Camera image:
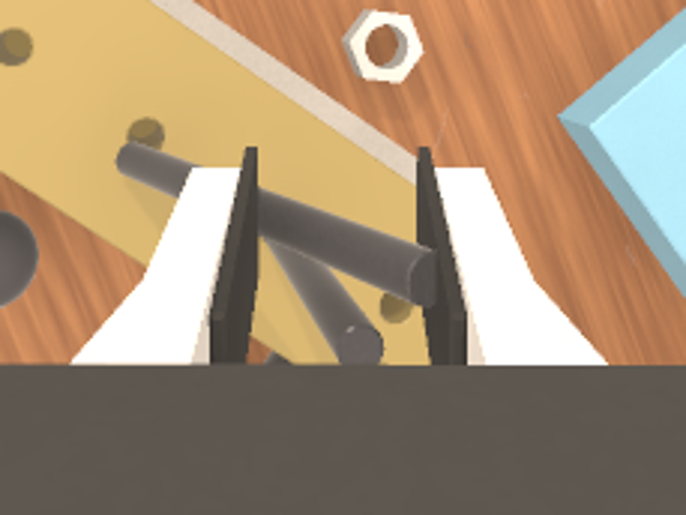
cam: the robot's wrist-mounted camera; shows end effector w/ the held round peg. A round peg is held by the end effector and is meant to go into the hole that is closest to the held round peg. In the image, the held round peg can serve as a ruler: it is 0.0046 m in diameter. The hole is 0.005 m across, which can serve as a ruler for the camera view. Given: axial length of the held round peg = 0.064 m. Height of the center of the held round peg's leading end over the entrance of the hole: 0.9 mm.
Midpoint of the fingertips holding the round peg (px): (337, 208)
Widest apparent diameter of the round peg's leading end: 35 px
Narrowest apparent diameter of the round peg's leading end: 31 px
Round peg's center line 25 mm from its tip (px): (214, 192)
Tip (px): (131, 159)
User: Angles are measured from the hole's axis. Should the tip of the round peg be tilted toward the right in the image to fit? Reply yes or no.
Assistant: yes
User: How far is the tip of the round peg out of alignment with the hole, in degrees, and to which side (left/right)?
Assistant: 20.4 degrees, left
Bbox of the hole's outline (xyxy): [128, 119, 164, 156]
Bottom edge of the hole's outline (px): (146, 156)
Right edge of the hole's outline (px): (164, 137)
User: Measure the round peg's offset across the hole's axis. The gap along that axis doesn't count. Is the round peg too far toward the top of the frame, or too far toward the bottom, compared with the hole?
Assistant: Too far toward the bottom
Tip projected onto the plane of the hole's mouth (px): (131, 158)
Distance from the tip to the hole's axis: 0.33 cm
